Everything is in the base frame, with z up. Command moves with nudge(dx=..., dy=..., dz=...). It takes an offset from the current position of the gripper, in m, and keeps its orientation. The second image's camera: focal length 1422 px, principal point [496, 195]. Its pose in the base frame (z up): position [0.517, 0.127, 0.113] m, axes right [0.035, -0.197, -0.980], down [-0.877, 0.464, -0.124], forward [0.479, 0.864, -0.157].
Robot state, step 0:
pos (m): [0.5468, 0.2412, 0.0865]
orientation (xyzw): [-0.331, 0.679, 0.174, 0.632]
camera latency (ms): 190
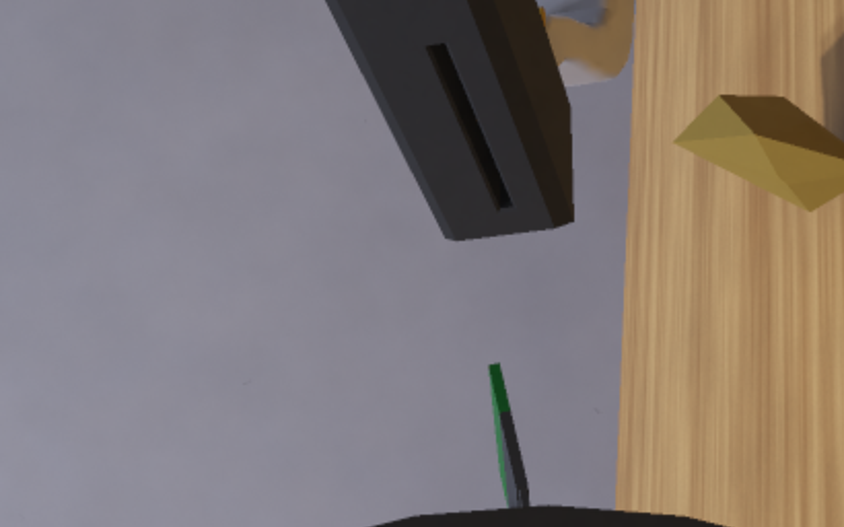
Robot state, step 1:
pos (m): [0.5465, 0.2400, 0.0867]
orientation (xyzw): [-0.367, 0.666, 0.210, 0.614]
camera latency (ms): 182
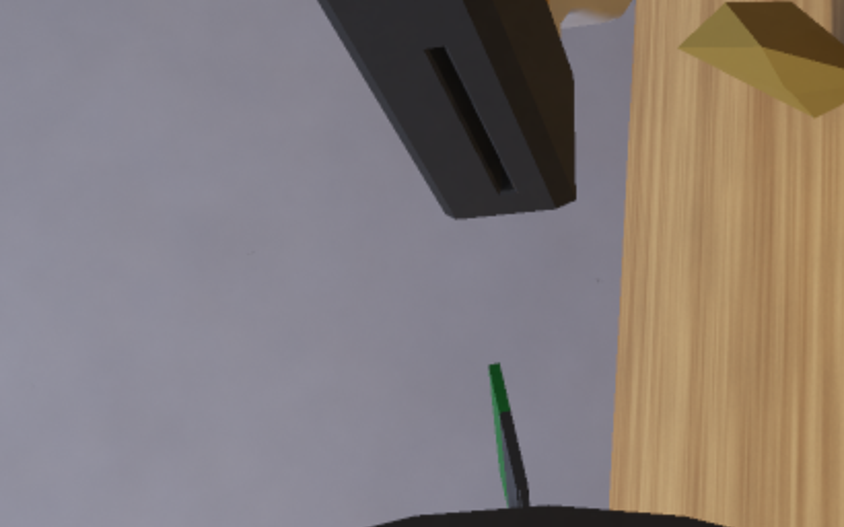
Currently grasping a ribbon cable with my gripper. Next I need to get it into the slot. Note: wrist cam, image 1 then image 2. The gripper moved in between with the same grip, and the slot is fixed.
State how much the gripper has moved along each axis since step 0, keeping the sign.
[-0.0003, -0.0012, 0.0002]
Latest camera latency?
182 ms
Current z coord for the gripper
0.0867
